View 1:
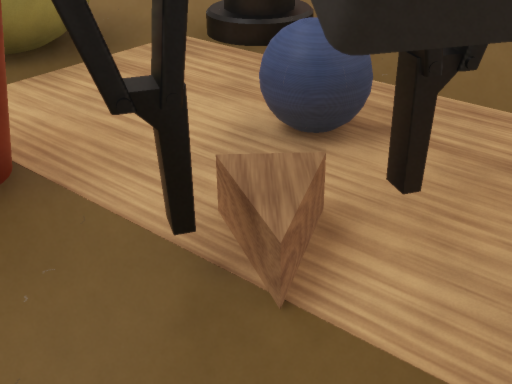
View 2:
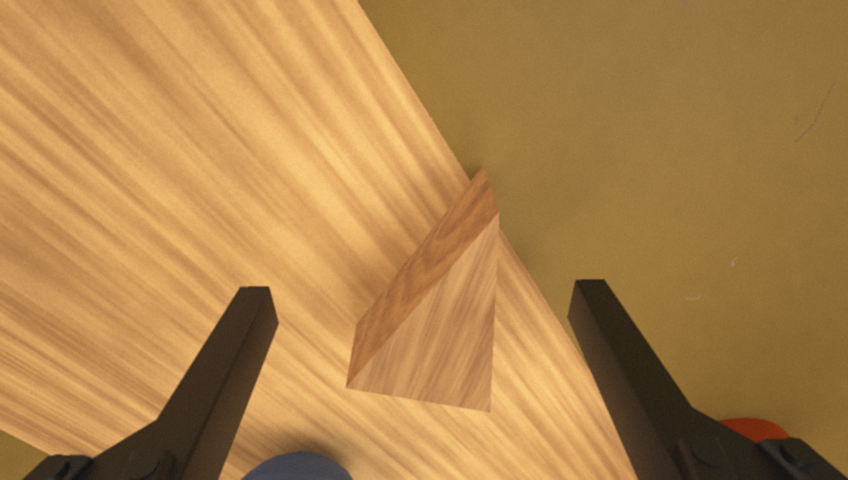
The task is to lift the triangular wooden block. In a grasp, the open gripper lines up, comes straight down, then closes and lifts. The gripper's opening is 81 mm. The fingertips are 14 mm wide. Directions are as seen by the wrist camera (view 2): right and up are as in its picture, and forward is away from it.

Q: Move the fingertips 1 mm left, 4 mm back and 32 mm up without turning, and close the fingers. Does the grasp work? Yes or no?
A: Yes

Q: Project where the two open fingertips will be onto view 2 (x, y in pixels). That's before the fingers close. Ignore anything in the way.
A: (265, 185) and (571, 179)

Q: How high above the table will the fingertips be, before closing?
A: 9 mm

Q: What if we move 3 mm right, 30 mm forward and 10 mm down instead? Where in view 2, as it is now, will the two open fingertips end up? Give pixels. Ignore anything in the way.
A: (312, 321) and (548, 316)

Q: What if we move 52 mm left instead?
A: (84, 305) and (380, 299)
